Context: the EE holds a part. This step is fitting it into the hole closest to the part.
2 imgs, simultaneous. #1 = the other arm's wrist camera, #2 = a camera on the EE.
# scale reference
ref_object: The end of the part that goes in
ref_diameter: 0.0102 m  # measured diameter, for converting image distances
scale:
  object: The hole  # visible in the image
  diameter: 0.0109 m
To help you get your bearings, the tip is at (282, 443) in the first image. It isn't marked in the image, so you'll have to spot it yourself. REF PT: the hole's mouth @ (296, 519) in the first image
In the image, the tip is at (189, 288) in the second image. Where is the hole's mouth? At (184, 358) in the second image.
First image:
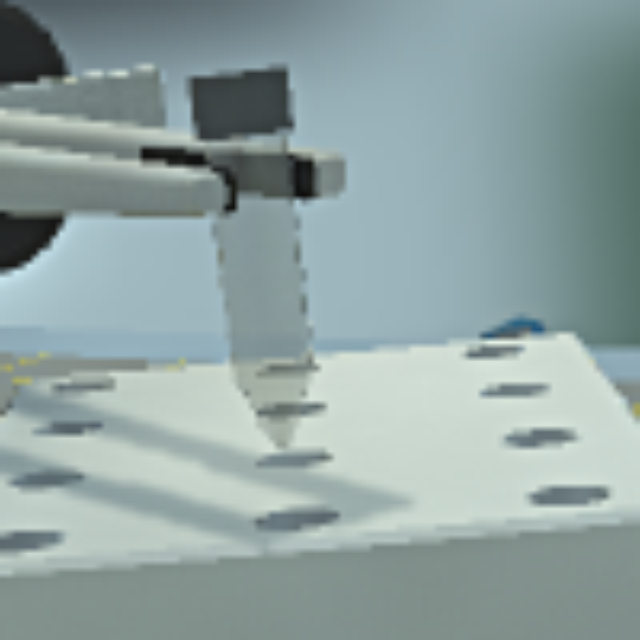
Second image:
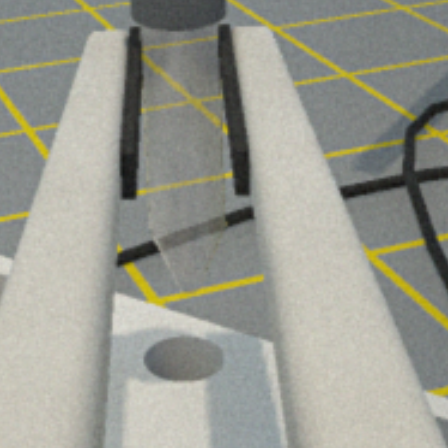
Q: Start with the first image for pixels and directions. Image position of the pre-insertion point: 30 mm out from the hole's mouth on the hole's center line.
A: (276, 285)
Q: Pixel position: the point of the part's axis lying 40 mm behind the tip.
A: (243, 126)
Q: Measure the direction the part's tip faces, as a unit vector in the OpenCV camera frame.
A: [0.12, 0.99, 0.09]
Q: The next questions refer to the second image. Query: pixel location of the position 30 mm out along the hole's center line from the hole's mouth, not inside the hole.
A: (175, 145)
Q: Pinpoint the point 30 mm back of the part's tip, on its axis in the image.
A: (181, 77)
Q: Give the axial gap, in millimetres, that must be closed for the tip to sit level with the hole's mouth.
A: 10 mm
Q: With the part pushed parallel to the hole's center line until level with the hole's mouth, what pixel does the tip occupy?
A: (192, 358)
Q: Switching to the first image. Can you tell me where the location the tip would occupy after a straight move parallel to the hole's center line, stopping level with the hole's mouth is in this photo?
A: (288, 521)
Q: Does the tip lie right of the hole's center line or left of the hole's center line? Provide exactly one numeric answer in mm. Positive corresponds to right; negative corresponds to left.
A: -1
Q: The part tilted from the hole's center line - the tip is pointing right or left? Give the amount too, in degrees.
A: Right, 2°
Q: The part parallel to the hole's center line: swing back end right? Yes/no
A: Yes
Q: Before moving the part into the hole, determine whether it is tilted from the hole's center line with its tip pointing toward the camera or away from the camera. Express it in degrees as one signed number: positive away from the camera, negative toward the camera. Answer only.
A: -3
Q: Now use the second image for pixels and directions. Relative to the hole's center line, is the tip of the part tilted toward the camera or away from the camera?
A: Away
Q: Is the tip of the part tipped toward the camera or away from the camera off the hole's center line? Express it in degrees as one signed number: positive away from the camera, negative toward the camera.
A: 4
